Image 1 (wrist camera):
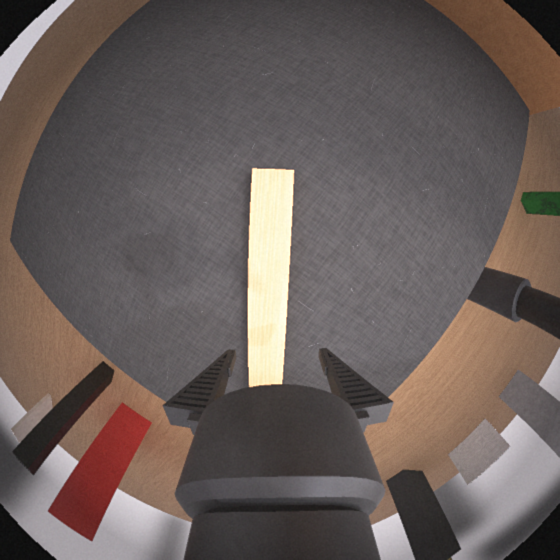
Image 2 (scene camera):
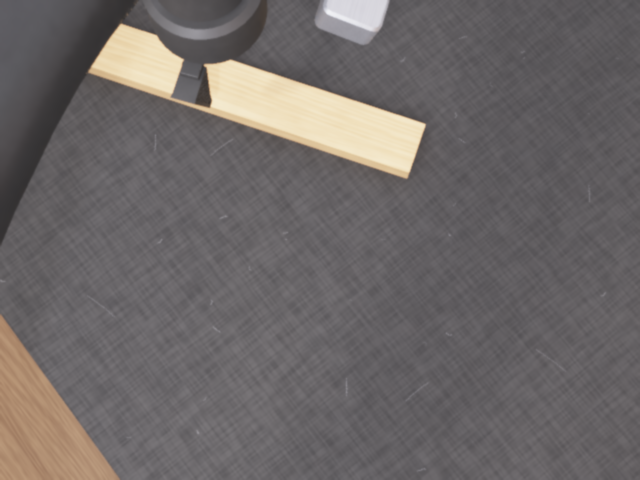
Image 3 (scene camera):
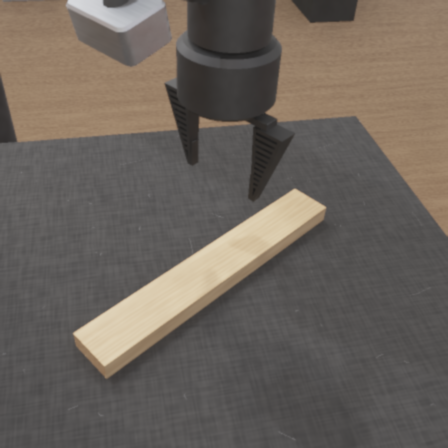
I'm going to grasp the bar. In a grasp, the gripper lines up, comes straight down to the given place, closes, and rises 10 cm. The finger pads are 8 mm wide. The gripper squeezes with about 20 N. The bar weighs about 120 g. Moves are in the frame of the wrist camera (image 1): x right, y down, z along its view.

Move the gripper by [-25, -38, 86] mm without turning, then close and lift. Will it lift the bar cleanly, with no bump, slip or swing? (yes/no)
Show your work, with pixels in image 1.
Open fingertips: [228, 295] and [283, 294]
Their height above the table: 6 mm
Way in: a finger hits the bar at [284, 300].
Answer: no

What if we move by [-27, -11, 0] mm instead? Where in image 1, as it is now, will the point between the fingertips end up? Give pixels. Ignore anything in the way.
[240, 339]

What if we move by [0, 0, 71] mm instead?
[278, 332]

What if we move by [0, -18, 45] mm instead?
[277, 319]

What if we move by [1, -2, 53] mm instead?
[278, 334]

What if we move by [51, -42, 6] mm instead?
[344, 297]

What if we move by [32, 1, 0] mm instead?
[319, 354]

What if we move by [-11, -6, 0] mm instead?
[261, 345]

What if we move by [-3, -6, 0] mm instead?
[273, 345]
